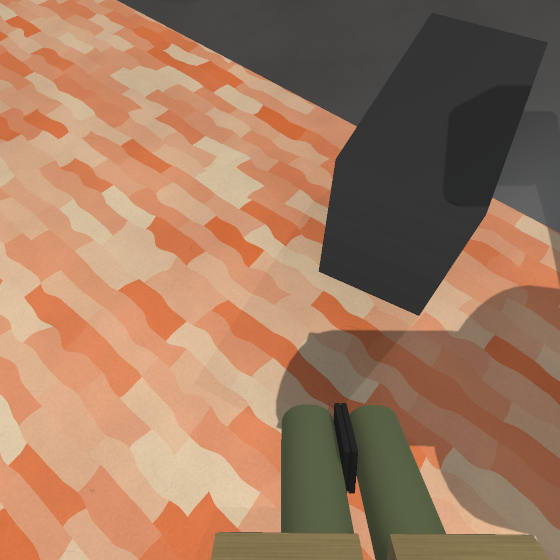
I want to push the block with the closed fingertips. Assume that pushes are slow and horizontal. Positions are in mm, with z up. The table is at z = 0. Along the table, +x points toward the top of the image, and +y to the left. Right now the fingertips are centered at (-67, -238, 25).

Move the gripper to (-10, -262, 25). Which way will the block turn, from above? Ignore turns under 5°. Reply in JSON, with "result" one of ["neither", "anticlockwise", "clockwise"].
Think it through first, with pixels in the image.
The push goes from (339, 421) to (396, 248).
In the image, it goes mostly up.
The center of mass is at (425, 164). Projected to the push's height, it's at (421, 174).
The push's line passes through the center of mass.
Pushing up, through the center of mass, slides it with almost no turn.
Answer: {"result": "neither"}

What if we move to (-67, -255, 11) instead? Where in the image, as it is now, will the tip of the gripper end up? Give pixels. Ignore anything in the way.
(392, 431)

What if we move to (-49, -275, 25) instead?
(463, 358)
